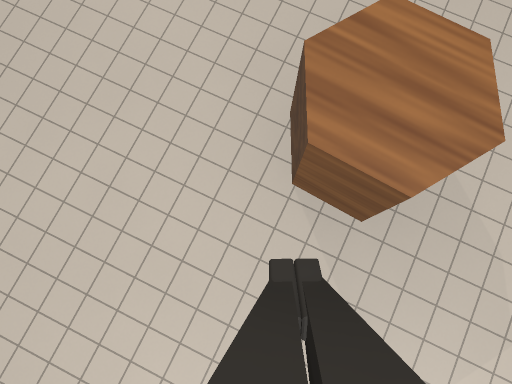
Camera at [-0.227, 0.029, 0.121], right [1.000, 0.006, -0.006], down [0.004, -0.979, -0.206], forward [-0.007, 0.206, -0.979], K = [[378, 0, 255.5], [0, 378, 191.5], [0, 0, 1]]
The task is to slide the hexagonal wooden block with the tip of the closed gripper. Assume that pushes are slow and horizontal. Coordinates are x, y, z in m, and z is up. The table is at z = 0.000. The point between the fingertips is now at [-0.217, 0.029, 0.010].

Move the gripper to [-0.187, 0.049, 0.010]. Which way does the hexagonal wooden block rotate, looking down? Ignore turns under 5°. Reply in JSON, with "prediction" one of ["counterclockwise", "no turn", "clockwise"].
{"prediction": "counterclockwise"}

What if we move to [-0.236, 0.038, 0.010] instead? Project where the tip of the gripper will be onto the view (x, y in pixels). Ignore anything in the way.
[224, 239]

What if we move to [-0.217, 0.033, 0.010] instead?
[290, 255]
